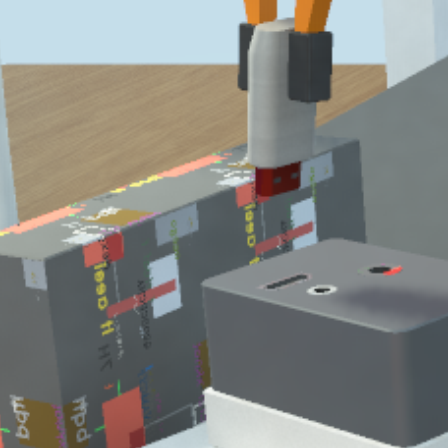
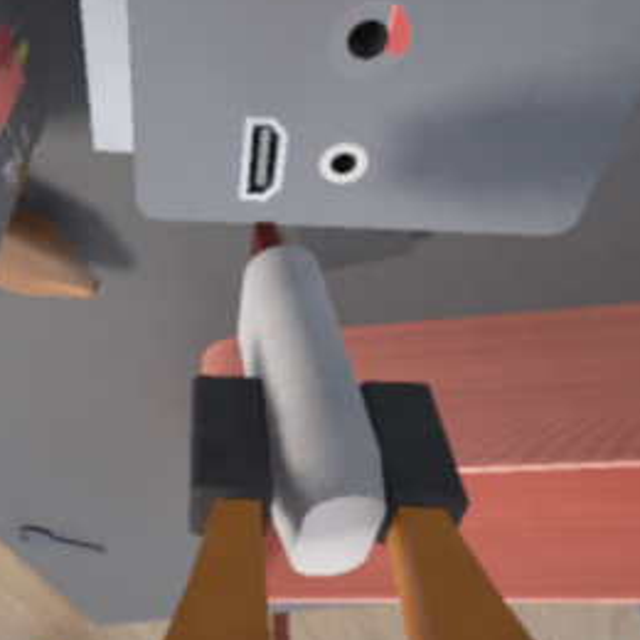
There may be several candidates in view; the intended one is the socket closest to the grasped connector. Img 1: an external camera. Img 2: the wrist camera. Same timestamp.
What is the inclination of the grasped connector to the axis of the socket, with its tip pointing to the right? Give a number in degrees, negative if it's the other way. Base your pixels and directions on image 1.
-6

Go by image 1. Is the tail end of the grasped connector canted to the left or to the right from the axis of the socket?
Right
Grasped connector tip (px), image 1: [280, 190]
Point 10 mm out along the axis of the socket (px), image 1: [284, 246]
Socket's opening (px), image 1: [287, 282]
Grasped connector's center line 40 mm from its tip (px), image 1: [283, 44]
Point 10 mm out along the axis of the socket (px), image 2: [263, 195]

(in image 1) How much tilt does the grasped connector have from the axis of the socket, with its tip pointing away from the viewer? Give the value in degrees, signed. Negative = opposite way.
6

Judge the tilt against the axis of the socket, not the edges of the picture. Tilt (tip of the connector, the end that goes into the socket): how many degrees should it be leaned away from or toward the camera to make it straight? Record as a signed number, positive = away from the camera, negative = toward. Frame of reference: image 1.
-6°
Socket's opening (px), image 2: [263, 160]
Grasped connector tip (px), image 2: [265, 257]
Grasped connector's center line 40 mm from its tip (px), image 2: [325, 495]
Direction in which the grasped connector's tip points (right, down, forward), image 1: [-0.01, 0.89, 0.46]
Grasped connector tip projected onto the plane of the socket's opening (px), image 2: [263, 160]
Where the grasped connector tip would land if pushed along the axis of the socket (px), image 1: [287, 282]
